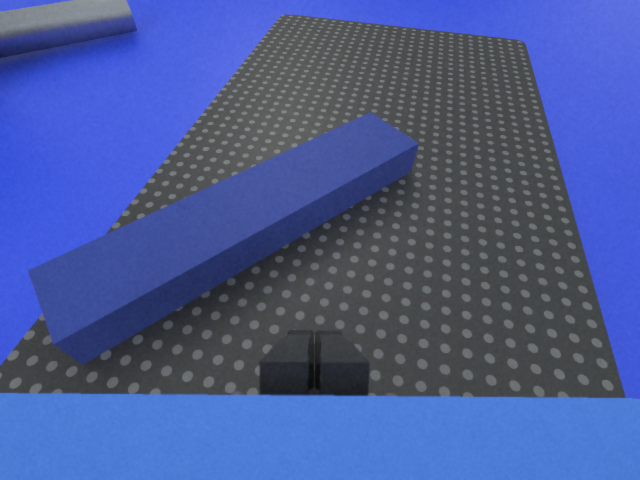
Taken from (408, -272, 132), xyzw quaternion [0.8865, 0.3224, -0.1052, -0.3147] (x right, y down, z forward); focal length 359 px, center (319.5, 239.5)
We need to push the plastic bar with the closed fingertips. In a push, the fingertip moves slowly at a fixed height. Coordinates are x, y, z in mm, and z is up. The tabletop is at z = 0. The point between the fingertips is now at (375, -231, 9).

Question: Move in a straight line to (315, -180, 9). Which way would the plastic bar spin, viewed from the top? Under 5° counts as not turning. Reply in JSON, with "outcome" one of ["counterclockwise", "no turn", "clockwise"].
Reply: {"outcome": "counterclockwise"}

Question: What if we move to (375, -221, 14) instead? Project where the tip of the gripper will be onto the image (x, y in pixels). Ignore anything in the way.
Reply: (333, 314)

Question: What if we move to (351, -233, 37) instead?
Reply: (256, 263)
